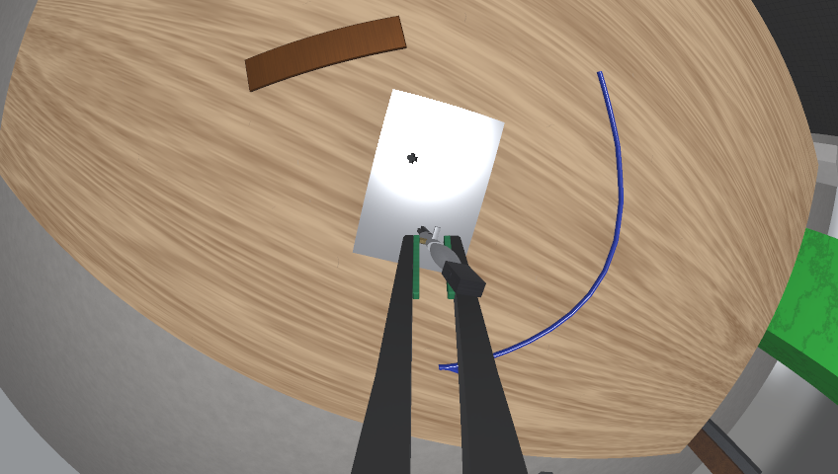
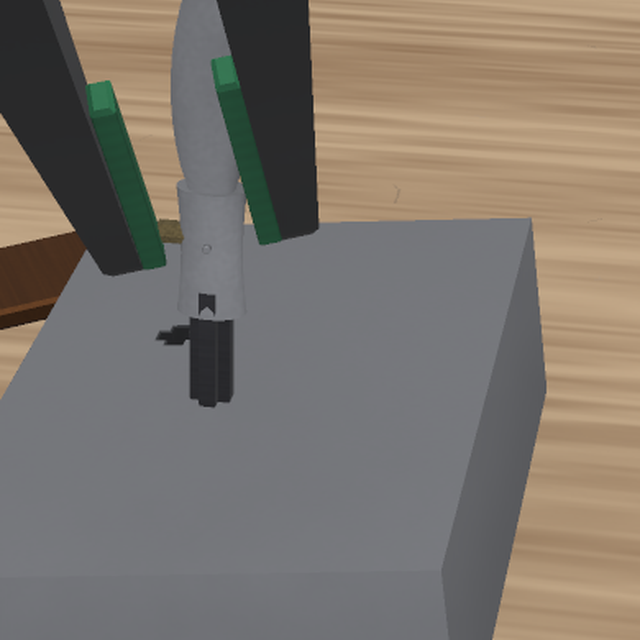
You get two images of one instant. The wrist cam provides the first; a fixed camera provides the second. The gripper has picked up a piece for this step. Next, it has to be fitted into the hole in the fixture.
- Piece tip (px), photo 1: (421,230)
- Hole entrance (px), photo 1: (412,158)
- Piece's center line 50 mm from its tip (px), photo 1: (456,271)
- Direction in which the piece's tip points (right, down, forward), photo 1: [-0.21, -0.28, 0.94]
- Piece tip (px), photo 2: (211,397)
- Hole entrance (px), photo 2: (177,335)
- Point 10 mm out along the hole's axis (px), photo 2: (166,260)
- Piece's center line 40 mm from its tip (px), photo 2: (212,57)
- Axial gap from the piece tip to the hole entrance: 9.0 mm
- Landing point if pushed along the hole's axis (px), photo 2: (222,468)
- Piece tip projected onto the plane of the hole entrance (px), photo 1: (419,226)

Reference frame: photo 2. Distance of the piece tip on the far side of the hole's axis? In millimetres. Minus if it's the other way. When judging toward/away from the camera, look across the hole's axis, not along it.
-33.1

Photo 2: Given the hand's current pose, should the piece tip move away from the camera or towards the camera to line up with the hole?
Away

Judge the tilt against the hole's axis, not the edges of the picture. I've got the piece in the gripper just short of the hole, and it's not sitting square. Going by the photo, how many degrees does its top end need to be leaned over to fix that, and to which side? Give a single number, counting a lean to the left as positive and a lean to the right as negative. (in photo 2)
7.2°

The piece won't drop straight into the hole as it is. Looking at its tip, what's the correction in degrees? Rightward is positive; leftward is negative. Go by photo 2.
+7.2°

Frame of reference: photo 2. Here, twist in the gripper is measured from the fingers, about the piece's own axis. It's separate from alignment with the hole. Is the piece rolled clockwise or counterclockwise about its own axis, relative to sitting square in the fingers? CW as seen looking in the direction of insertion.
Clockwise

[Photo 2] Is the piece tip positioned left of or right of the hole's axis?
Right

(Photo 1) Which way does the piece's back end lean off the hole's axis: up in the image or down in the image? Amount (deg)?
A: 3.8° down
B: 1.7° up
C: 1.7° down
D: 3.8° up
C

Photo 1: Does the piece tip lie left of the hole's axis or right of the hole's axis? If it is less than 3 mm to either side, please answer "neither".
Right

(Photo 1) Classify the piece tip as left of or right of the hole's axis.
Right
